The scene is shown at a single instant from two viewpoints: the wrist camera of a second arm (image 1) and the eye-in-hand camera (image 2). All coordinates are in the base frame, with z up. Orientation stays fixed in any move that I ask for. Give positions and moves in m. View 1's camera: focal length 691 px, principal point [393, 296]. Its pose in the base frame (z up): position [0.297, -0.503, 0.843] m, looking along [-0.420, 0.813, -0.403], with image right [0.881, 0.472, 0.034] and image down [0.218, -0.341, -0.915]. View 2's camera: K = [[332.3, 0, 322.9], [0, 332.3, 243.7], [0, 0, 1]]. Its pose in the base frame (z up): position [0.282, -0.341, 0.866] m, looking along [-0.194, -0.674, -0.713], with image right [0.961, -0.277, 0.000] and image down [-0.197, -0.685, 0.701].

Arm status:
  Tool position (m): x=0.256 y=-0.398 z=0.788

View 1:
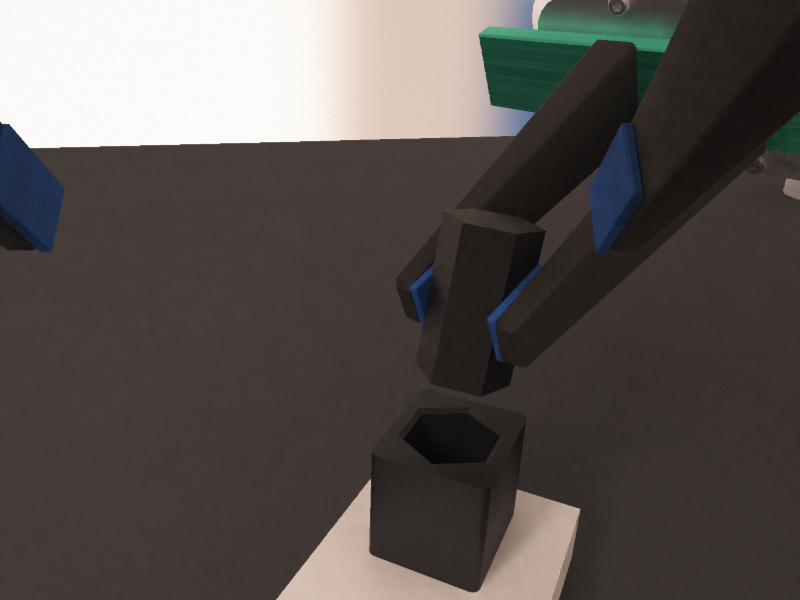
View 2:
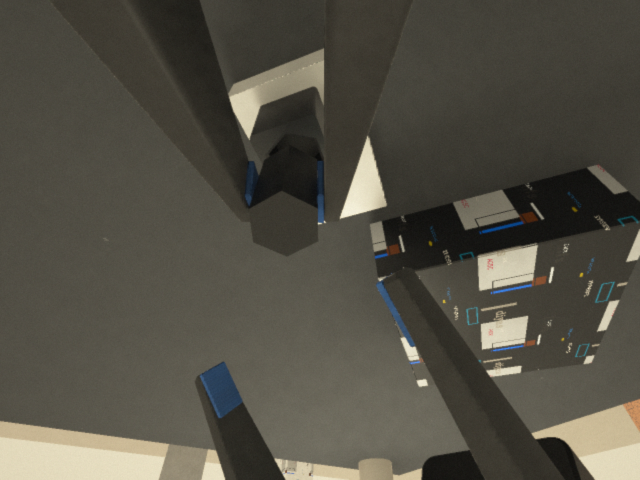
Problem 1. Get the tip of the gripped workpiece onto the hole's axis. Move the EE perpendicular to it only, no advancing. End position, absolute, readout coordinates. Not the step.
x=0.256 y=-0.401 z=0.788
